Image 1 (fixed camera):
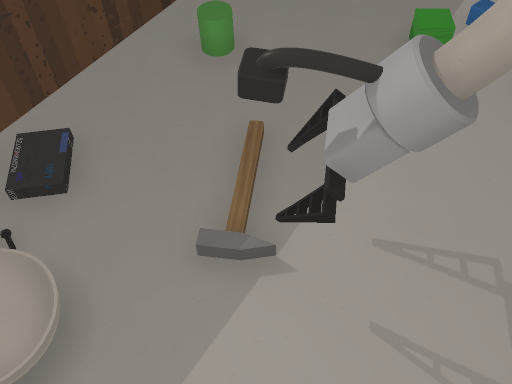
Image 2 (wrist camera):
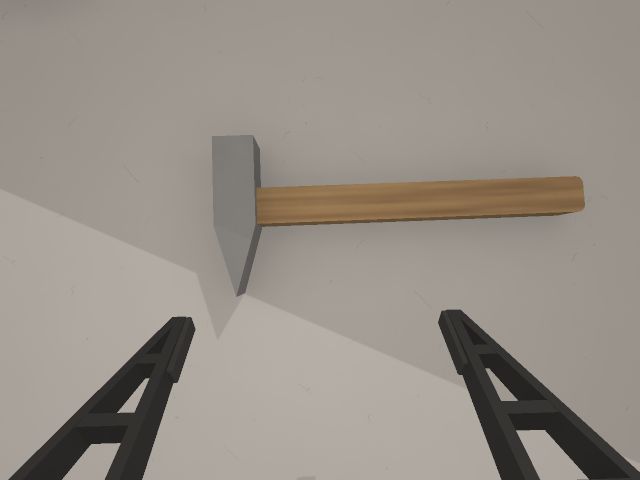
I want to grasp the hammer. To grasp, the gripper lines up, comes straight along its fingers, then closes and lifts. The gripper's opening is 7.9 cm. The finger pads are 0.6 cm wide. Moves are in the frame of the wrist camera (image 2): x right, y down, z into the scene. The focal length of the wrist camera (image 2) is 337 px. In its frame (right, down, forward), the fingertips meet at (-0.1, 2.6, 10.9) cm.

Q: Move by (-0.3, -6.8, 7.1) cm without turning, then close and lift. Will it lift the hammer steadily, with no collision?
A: No.
